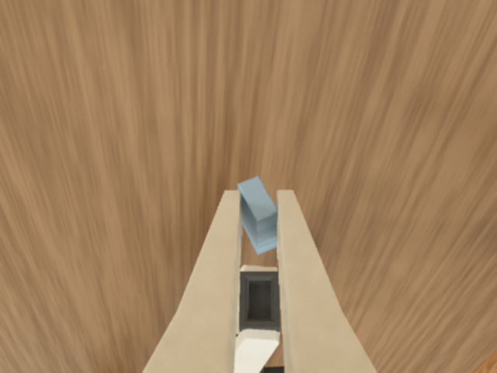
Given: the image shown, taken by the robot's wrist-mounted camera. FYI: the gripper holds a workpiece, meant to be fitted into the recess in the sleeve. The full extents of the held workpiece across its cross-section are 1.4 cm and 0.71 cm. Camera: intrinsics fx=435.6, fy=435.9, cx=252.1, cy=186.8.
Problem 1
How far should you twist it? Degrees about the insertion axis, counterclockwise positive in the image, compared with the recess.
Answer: -25
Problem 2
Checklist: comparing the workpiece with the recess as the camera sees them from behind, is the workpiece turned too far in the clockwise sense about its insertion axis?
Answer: No
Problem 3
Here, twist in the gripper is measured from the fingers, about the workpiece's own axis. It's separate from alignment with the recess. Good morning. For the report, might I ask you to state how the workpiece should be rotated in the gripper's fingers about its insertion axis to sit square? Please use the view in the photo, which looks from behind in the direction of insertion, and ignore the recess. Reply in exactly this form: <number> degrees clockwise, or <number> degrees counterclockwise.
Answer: 25 degrees clockwise
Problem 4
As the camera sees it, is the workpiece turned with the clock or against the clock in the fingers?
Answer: against
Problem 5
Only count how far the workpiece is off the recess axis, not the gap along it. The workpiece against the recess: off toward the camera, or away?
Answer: away
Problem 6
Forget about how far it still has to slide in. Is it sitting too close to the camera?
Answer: No
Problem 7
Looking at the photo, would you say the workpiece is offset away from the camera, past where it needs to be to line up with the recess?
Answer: Yes
